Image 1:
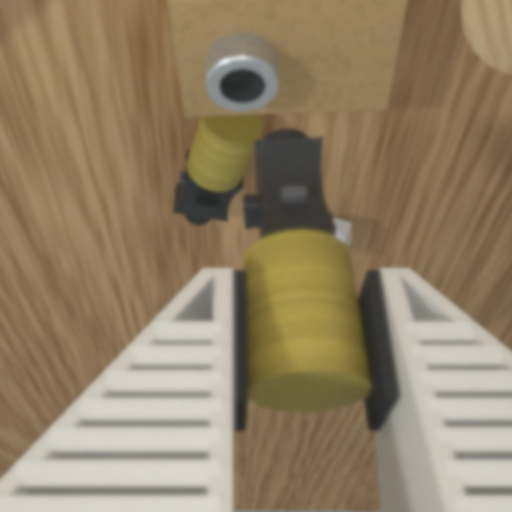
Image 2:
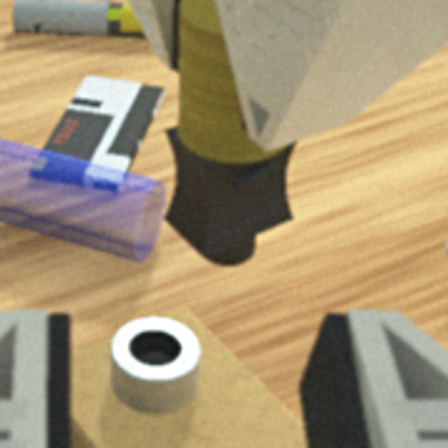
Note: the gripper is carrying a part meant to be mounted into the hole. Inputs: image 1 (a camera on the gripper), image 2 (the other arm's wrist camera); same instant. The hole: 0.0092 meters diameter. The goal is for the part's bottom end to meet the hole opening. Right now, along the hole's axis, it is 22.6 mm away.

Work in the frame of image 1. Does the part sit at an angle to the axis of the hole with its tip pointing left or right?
left

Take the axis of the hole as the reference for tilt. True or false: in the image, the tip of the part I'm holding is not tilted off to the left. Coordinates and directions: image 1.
False

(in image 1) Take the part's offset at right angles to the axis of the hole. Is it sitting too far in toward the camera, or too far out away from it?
Too far in toward the camera

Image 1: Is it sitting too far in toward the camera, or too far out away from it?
Too far in toward the camera

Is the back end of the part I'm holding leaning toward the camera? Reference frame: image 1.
No.

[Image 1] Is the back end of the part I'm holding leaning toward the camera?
No.

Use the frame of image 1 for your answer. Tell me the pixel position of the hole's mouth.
(242, 86)

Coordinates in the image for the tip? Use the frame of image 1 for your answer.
(285, 144)

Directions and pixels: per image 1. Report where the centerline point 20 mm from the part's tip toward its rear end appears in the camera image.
(295, 249)

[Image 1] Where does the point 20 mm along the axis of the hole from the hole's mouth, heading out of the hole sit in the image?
(242, 163)

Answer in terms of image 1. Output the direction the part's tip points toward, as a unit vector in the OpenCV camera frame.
[-0.02, -0.79, 0.62]

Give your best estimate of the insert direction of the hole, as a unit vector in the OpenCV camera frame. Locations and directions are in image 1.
[0.01, -0.76, 0.65]

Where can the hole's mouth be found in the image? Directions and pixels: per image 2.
(155, 347)

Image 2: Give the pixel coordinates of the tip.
(226, 248)

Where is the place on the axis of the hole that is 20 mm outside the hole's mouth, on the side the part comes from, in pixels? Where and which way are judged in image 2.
(158, 251)

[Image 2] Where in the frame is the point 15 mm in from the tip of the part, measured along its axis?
(231, 168)

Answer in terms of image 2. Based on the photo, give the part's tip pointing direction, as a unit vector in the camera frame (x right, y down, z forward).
[0.04, 0.81, 0.58]

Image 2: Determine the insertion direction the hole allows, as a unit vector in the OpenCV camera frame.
[0.02, 0.84, 0.54]

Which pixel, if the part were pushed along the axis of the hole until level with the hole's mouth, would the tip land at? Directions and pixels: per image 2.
(218, 358)

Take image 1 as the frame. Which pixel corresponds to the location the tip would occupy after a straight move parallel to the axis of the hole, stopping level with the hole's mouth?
(279, 56)
